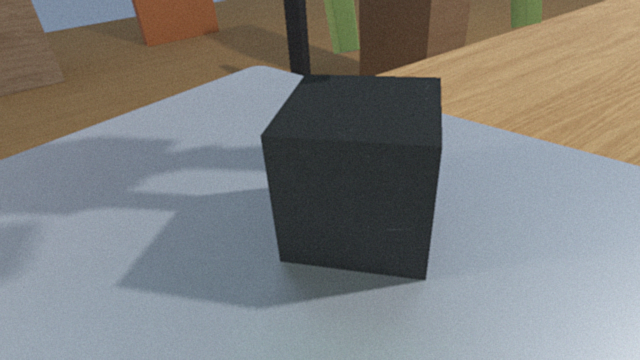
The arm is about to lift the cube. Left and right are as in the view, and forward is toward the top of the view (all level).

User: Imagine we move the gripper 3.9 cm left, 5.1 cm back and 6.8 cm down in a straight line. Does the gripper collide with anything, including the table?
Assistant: Yes.
